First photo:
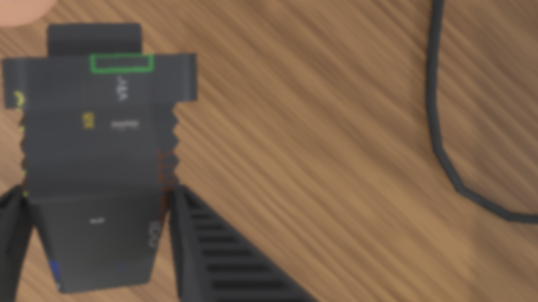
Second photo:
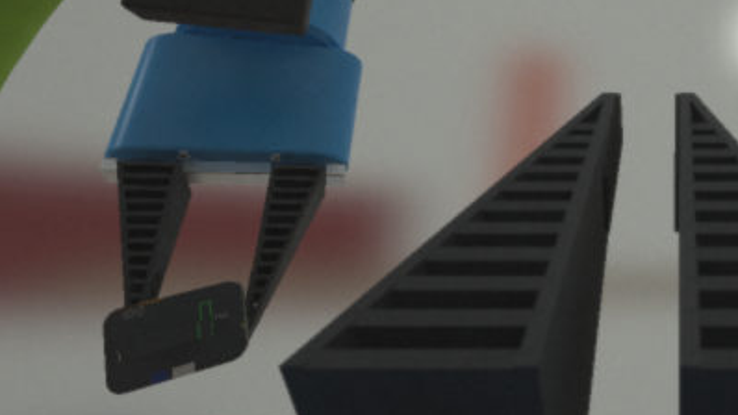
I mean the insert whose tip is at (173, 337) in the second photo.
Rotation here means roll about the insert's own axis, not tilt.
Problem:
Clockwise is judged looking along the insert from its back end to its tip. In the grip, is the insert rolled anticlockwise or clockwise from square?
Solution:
Clockwise

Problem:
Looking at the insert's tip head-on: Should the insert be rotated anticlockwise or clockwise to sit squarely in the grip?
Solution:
Clockwise

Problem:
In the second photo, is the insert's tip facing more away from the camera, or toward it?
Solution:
Toward

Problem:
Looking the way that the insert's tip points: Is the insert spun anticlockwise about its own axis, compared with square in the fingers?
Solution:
No

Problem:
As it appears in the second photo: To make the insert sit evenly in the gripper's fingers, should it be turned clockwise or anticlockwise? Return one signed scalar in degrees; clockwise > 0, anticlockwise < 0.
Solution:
14
